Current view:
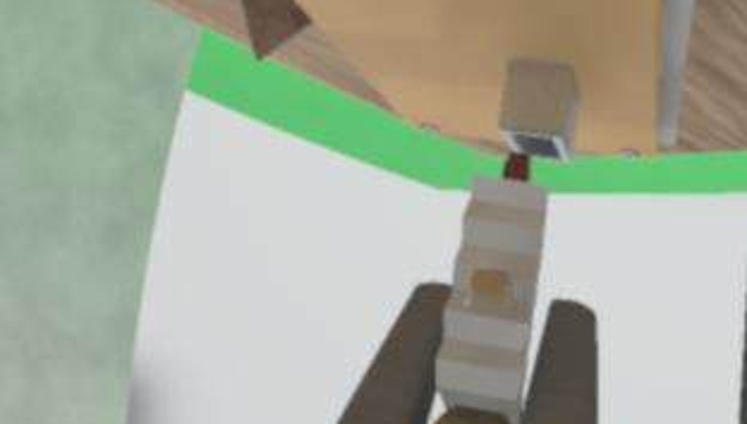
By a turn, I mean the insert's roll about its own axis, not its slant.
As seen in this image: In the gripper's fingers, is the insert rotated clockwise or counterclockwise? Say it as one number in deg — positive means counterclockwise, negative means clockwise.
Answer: -16
